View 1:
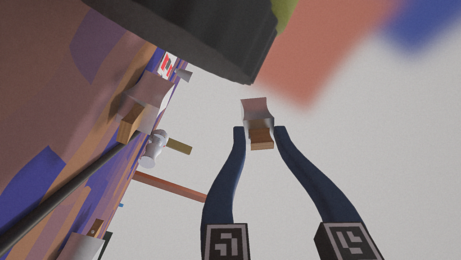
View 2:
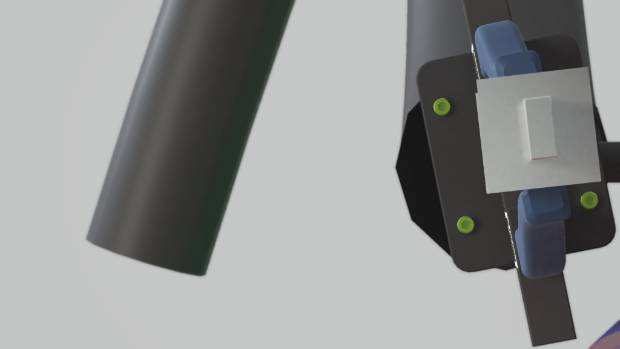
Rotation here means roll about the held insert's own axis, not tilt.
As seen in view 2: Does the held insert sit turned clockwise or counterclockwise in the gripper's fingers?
Clockwise
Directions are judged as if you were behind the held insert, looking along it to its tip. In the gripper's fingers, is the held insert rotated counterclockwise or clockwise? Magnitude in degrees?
Counterclockwise, 5 degrees
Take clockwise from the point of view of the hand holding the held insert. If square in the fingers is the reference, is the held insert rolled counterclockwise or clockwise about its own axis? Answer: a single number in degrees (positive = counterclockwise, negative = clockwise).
5
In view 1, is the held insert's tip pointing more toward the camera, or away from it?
Away
